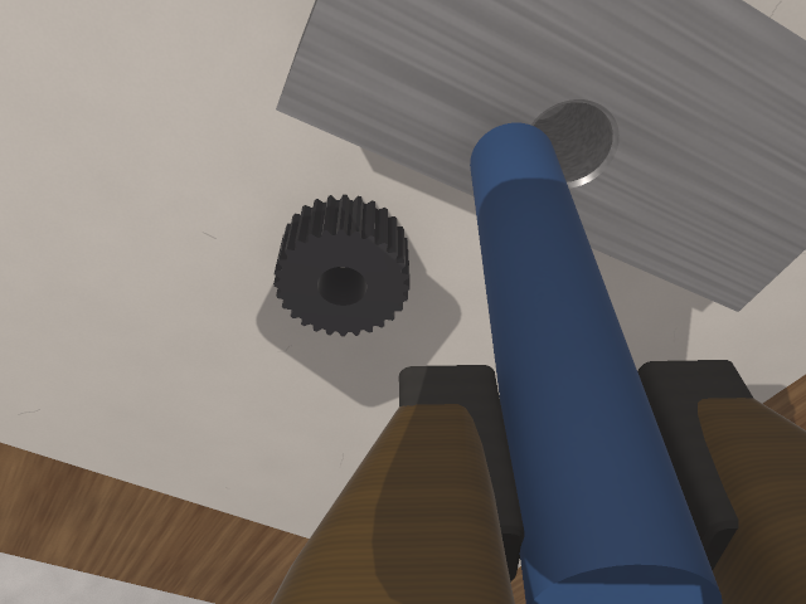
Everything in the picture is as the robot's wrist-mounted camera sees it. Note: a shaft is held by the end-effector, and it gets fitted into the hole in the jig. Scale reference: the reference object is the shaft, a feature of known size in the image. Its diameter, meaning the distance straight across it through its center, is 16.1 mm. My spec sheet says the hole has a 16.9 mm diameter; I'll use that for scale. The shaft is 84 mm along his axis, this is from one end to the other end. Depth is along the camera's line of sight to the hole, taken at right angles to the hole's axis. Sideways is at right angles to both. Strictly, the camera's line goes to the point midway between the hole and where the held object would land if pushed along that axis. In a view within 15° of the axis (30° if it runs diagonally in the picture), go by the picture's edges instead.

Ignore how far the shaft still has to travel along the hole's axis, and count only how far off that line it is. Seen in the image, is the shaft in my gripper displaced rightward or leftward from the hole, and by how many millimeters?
Leftward, 11 mm
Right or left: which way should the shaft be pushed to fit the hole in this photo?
It should be pushed to the right.
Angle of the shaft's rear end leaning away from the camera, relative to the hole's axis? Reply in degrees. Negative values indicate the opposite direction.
-1.5
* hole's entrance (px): [570, 146]
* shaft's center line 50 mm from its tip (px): [556, 340]
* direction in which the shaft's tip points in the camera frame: [0.02, -0.62, 0.79]
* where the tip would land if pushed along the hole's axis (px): [509, 154]
